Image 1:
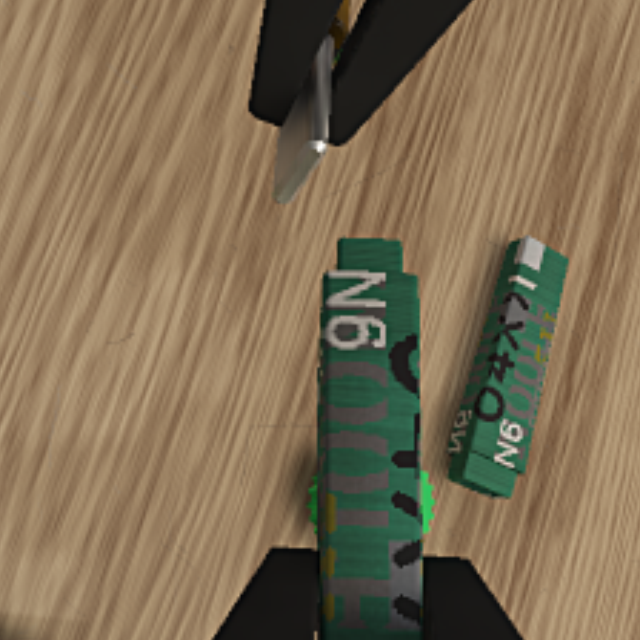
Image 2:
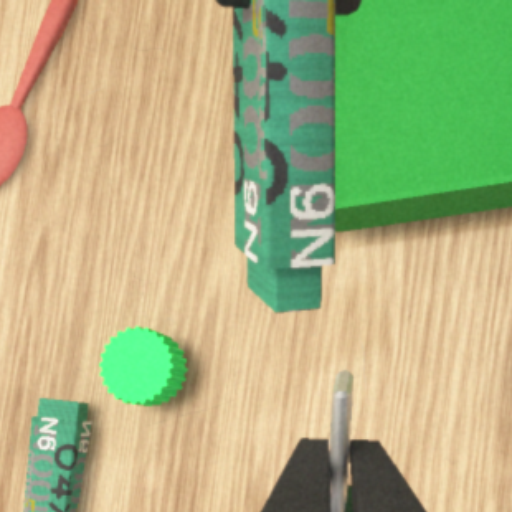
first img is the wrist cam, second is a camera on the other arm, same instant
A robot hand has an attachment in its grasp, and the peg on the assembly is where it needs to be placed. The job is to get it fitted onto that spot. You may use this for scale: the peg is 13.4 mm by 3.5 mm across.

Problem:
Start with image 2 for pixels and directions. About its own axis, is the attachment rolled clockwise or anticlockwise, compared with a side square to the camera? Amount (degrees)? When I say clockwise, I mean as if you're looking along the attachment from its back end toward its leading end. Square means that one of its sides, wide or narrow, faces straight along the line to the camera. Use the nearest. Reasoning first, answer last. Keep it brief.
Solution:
Across its leading end, its midline runs from (259, 300) to (304, 296)
Square to the camera, that would run from (258, 298) to (306, 297)
So it's rolled about 17° anticlockwise
Answer: anticlockwise, 17°

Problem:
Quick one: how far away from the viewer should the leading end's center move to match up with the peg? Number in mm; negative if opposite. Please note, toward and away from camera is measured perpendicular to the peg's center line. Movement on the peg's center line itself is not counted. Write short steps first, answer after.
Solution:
Image 2: leading end at (282, 298), peg at (343, 380)
Image 1: leading end at (365, 285), peg at (298, 177)
Let g be the gap along the axis, d the offset away from image 2's camera, and s the offset to the right in image 2
s ≈ -11.9 mm
In image 2 it looks 14.6 mm out along the axis: 0.94 g + 0.35 d + 0.02 s = 14.6
In image 1 it looks 14.0 mm out along the axis: 0.66 g + 0.71 d - 0.23 s = 14.0
Solving: g = 15.1 mm, d = 1.8 mm
Answer: -1.8

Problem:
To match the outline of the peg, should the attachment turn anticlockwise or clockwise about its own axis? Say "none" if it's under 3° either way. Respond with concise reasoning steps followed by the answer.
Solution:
Across its leading end, its midline runs from (259, 300) to (304, 296)
Matched to the peg, that would run from (259, 297) to (306, 298)
So it's rolled about 26° anticlockwise
Answer: clockwise

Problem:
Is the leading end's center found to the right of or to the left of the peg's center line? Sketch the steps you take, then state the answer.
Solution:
Leading end at (282, 298), peg at (343, 380)
Gap along the axis ≈ 15.2 mm
Pushed straight on, it lands at (281, 375)
Its miss has a component of 62.3 px to the left
Scale that way ≈ 5.22 px/mm
Offset = 62.3 / 5.22 = 11.9 mm
Answer: left

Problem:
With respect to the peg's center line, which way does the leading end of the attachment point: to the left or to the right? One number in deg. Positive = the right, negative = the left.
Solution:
1

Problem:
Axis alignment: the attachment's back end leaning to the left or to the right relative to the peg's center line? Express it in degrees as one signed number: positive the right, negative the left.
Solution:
-1
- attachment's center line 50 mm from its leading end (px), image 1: (367, 593)
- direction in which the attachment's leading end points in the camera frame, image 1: [0.02, -0.81, 0.59]
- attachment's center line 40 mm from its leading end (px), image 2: (281, 57)
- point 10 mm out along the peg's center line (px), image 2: (346, 329)
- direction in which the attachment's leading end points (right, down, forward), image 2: [0.00, 0.92, 0.40]
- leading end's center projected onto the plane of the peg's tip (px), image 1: (368, 211)

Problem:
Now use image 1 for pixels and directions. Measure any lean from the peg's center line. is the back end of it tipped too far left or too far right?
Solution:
right
